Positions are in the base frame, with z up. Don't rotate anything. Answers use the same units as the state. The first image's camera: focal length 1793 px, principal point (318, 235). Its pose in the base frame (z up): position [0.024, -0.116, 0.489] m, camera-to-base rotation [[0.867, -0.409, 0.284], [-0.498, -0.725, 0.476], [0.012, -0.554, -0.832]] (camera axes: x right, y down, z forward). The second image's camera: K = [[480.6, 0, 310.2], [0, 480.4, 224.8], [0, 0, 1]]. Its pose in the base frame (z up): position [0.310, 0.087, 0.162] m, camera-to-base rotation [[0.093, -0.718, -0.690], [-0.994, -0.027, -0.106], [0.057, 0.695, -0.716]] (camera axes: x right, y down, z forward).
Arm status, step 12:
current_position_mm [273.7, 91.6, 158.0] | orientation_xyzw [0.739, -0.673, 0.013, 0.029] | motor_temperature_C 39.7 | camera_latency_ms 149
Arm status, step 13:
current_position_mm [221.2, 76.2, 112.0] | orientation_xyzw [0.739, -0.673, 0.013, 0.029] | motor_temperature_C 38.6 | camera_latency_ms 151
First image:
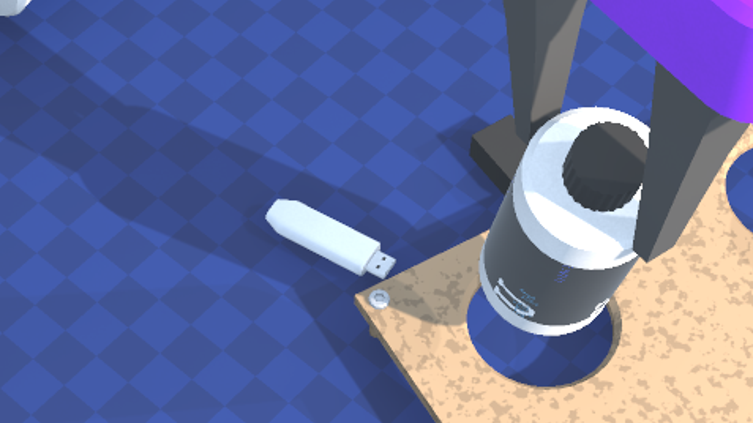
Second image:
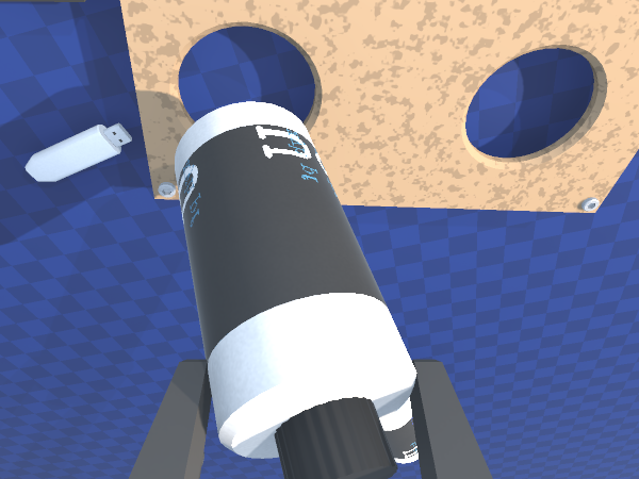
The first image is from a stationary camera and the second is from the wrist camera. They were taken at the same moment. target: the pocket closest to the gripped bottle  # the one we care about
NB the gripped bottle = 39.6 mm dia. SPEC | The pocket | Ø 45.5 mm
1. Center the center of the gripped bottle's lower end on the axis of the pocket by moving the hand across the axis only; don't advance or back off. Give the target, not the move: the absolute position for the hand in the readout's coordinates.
[223.9, 76.3, 112.0]
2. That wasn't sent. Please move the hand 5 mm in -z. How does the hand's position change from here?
[0.0, 0.0, -5.0]
